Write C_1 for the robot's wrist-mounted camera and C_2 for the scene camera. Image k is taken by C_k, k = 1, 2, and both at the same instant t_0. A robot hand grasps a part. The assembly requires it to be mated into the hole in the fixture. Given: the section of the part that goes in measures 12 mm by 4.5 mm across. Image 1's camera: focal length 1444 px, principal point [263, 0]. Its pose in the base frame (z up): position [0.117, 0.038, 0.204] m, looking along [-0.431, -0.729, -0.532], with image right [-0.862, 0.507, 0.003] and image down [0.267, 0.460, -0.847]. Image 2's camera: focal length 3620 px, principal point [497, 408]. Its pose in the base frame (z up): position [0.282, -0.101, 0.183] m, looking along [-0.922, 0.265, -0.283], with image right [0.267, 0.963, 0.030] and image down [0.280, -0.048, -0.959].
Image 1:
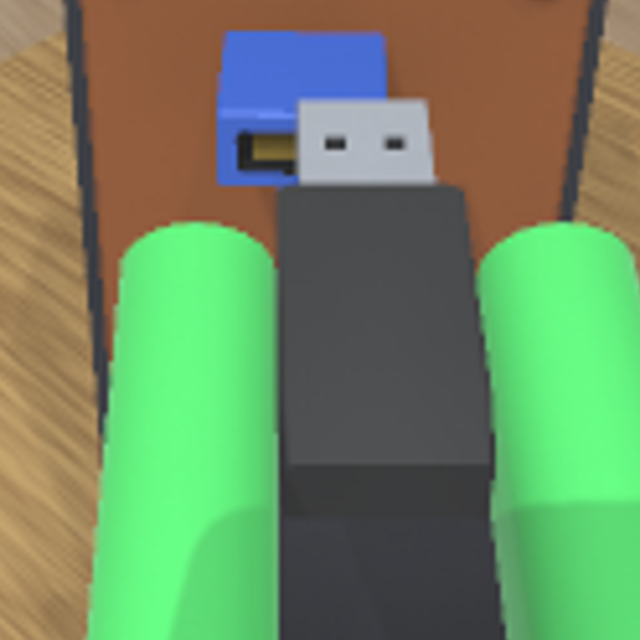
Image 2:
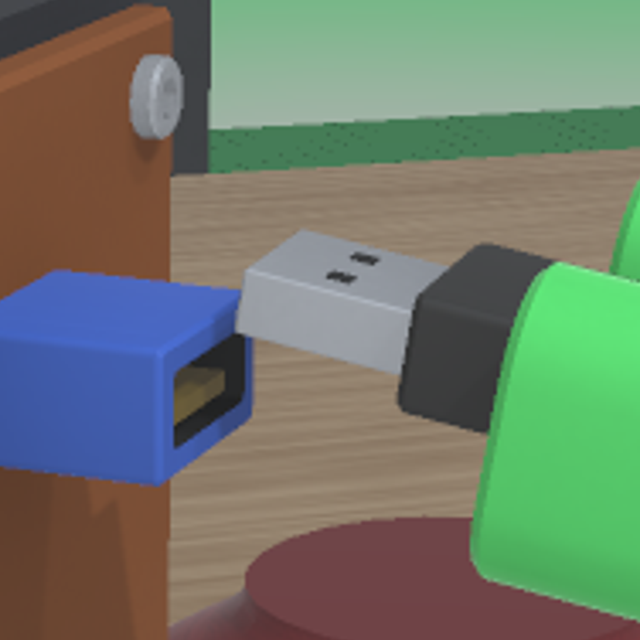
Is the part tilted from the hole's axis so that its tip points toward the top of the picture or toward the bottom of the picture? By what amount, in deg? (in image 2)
8.0 deg up

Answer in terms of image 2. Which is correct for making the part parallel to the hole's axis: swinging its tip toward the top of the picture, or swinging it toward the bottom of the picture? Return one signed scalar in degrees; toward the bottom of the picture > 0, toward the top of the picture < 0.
+8.0

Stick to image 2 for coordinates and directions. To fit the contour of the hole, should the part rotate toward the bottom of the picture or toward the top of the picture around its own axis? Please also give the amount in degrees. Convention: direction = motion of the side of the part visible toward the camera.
0.0 deg

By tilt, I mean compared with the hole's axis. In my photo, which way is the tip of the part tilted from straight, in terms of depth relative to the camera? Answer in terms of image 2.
Toward the camera

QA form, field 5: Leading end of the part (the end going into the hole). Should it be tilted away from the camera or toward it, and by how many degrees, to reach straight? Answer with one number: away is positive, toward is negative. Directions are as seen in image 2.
4.8°

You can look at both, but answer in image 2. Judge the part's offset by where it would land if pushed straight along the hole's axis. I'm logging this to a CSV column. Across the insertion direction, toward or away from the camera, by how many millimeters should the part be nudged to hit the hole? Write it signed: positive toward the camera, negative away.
3.5

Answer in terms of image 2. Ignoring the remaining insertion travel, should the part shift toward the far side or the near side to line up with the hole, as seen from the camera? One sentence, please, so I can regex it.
It should shift toward the near side.

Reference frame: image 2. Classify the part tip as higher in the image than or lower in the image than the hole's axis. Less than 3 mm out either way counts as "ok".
higher
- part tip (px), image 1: [360, 115]
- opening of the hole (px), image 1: [301, 153]
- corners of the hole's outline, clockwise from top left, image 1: [236, 130], [368, 133], [365, 176], [236, 172]
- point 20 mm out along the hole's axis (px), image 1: [297, 297]
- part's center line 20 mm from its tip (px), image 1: [373, 286]
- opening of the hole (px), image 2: [209, 386]
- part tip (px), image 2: [266, 279]
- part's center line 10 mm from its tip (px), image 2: [408, 315]
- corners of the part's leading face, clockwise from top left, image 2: [243, 268], [300, 227], [289, 289], [232, 333]
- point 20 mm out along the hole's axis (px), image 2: [499, 421]
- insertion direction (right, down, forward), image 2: [-0.95, -0.11, 0.28]
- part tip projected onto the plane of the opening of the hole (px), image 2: [241, 276]
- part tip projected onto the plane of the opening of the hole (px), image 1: [360, 103]
